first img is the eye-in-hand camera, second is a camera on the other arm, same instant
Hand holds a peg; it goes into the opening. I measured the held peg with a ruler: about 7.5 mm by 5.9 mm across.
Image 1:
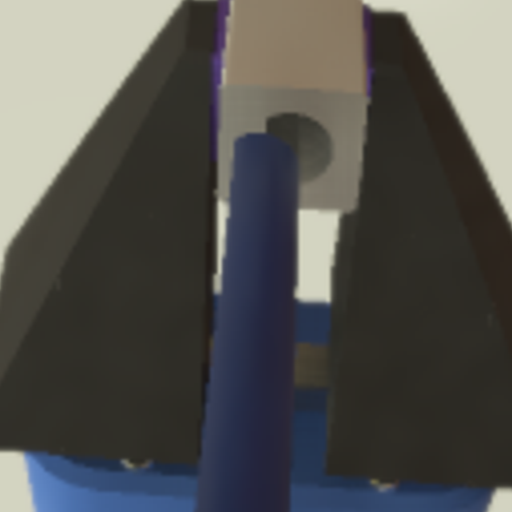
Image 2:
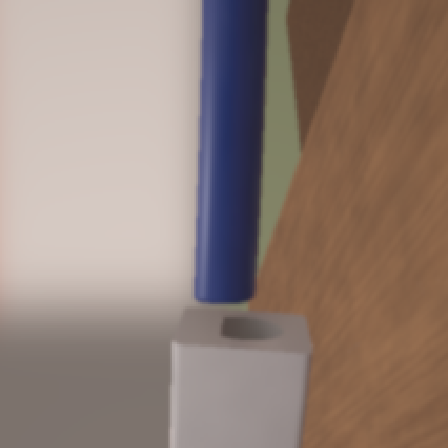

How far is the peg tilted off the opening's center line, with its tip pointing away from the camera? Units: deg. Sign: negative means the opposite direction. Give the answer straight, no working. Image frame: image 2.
-4.0
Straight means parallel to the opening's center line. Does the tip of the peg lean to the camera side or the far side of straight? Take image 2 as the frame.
It leans to the camera side, by 4.0°.
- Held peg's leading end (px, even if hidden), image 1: (258, 167)
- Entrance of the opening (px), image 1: (290, 149)
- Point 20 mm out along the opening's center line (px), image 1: (285, 283)
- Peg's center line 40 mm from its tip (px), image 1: (234, 463)
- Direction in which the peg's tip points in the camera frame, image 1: [0.12, -0.71, 0.70]
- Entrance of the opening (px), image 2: (244, 328)
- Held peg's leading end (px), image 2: (217, 297)
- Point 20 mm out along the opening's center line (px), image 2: (254, 127)
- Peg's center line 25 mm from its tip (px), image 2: (226, 45)
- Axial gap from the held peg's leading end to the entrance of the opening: 3.0 mm
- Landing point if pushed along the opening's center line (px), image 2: (215, 326)
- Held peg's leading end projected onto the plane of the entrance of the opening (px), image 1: (259, 149)
